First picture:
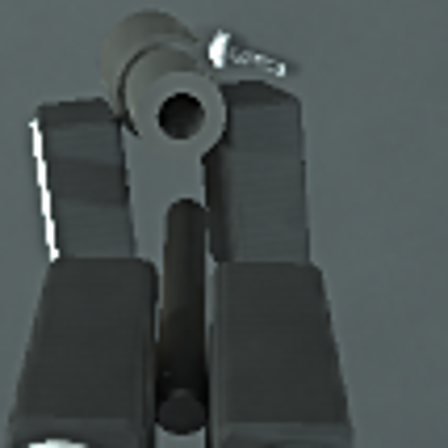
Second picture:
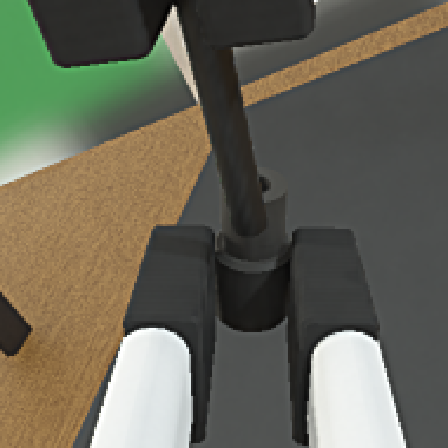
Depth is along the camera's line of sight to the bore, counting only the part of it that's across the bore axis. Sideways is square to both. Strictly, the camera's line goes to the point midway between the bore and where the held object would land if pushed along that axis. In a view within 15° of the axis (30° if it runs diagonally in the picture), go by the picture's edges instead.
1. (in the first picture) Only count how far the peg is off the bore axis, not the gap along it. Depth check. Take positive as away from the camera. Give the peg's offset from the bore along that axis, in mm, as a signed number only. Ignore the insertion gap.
+9.9
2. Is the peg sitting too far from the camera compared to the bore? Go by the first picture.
Yes
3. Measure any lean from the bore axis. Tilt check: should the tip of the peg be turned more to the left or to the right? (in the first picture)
left
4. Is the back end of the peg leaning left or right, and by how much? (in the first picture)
Left, 11°
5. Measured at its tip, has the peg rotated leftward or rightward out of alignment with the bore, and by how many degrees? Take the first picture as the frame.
Rightward, 11°
